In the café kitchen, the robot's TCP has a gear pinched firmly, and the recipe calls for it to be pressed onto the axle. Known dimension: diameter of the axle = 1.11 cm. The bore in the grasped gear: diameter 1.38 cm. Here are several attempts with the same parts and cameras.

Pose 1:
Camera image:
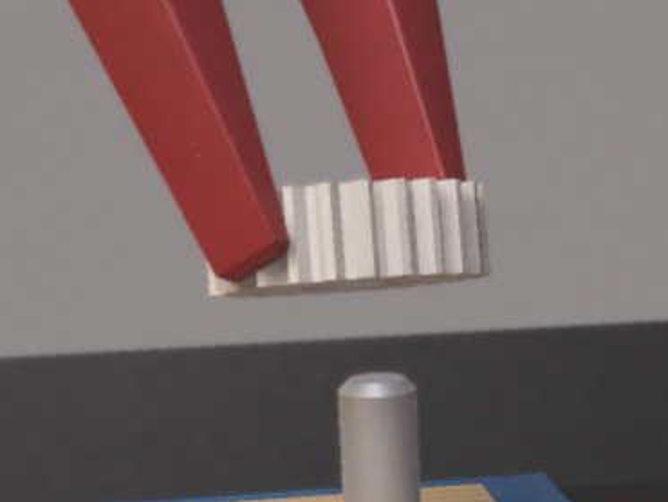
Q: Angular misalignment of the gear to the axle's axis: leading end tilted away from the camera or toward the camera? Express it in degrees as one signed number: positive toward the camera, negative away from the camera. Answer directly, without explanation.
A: 10.6
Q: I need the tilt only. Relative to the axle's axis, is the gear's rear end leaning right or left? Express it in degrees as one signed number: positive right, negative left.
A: -1.6
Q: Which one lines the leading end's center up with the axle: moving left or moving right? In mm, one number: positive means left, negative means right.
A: -3
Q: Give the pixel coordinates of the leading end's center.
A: (349,286)
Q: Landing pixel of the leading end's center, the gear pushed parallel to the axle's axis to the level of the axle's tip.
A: (354,385)

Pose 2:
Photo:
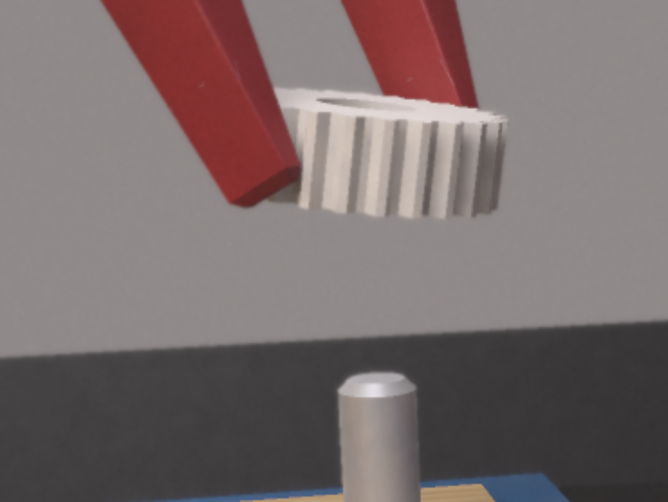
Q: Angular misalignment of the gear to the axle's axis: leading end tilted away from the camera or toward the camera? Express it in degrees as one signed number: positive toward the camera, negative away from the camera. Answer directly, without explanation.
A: -4.0
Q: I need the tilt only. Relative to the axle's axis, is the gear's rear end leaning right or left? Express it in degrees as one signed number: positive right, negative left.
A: 8.4
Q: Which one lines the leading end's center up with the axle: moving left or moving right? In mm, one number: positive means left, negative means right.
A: -2
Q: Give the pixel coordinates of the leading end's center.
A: (357,192)
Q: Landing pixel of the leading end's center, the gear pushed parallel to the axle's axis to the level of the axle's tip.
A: (366,381)

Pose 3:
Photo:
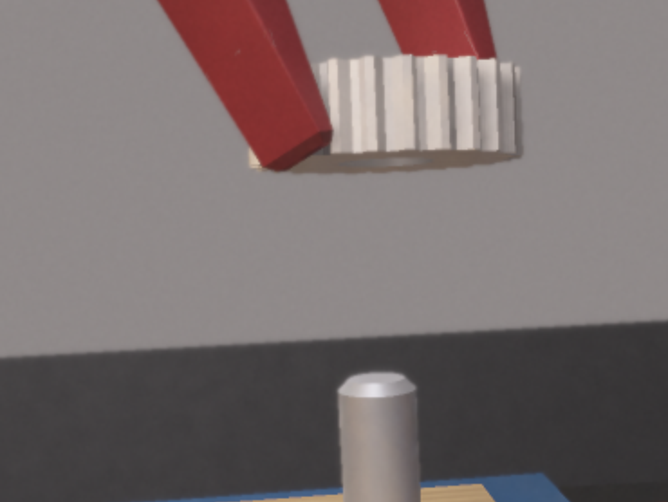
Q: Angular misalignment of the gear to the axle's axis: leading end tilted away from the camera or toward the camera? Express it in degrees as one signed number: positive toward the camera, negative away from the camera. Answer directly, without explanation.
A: 7.9
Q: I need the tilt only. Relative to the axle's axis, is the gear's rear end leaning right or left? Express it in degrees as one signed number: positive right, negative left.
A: 0.4
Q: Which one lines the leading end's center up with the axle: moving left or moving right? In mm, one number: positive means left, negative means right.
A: 3
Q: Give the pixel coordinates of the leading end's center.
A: (385,162)
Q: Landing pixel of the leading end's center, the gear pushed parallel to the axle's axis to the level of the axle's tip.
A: (394,371)

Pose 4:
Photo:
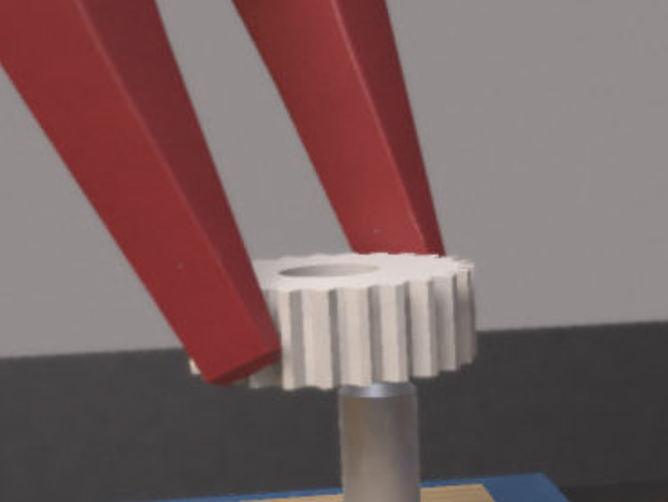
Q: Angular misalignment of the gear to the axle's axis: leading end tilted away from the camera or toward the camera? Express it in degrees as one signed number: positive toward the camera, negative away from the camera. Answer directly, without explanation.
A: 0.0
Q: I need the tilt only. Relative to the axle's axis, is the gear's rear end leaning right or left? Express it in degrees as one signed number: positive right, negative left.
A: 0.0
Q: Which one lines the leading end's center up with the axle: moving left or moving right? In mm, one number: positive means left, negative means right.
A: -6
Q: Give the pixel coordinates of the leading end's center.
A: (333,359)
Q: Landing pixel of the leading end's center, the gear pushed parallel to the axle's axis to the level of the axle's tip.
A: (335,392)

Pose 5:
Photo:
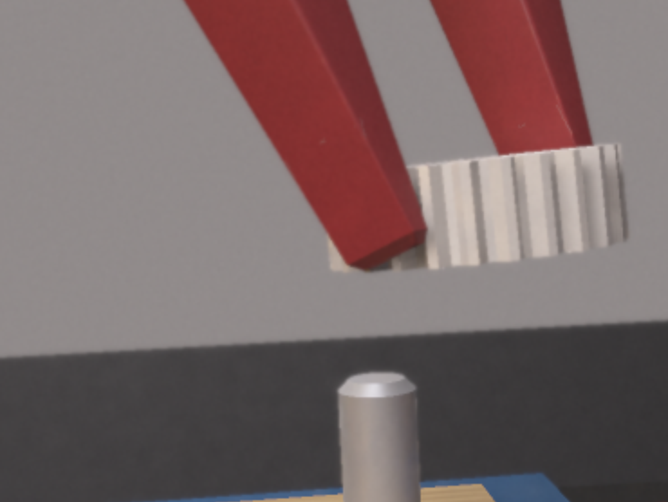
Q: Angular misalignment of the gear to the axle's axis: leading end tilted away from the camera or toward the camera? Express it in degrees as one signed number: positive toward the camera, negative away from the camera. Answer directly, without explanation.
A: 2.8
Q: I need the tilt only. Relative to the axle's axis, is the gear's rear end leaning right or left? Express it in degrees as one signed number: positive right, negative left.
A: -3.6
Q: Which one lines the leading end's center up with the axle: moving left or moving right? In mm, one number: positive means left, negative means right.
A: 14
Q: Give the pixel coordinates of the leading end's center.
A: (478,253)
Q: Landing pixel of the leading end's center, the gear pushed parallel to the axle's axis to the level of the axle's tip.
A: (483,394)

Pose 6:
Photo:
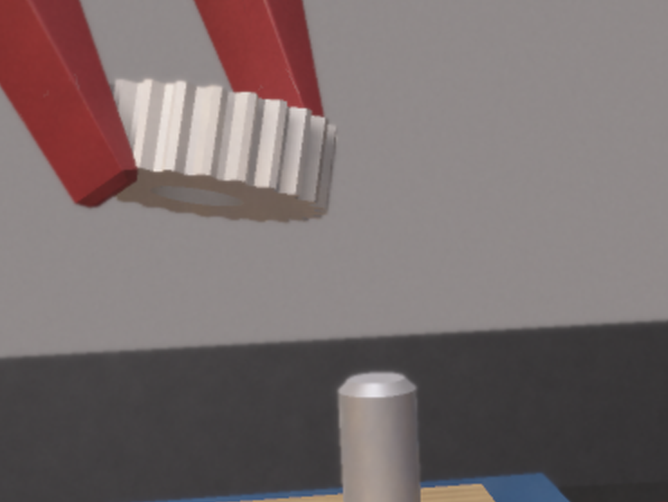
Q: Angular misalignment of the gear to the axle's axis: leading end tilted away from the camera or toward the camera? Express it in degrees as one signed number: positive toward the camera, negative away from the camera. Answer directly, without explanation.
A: 13.9
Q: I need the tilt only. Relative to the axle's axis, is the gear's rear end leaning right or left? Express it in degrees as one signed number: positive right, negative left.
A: 10.5
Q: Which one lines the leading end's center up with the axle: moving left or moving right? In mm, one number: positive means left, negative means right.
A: -24
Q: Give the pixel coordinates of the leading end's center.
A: (196,196)
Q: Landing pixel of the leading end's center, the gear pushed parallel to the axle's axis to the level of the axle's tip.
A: (207,372)

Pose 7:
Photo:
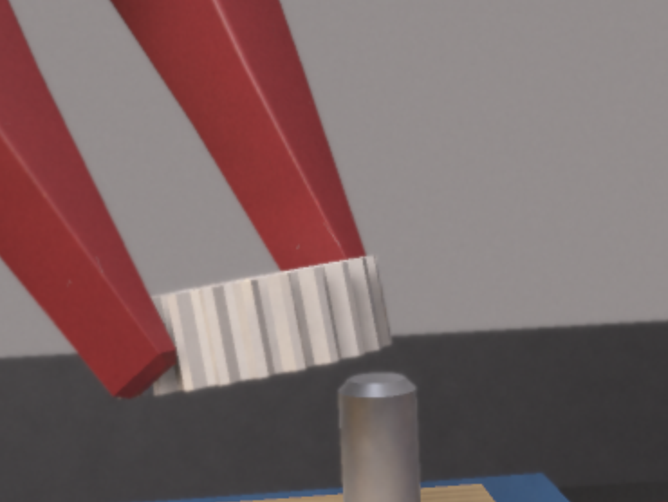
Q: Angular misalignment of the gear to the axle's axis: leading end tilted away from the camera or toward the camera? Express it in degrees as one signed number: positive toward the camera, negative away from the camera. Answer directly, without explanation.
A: 6.5
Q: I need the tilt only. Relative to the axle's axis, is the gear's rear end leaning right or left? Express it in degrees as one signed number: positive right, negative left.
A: -7.7
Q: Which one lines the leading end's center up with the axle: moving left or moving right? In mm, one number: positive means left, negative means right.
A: -17
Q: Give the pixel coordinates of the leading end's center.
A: (253,368)
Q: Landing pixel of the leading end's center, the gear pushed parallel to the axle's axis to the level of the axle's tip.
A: (255,393)

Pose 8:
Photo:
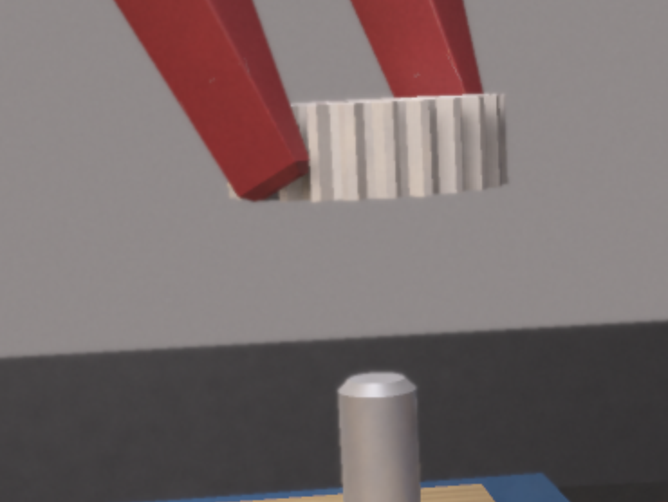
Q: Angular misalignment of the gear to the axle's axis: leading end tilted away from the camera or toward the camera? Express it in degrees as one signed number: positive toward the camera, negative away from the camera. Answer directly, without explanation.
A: 0.0
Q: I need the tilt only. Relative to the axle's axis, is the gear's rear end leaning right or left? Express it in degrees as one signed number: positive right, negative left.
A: 0.0
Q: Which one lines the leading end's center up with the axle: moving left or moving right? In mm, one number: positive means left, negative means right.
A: 0
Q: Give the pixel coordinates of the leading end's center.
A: (367,189)
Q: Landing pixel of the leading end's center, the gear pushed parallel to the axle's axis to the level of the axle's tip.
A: (376,378)
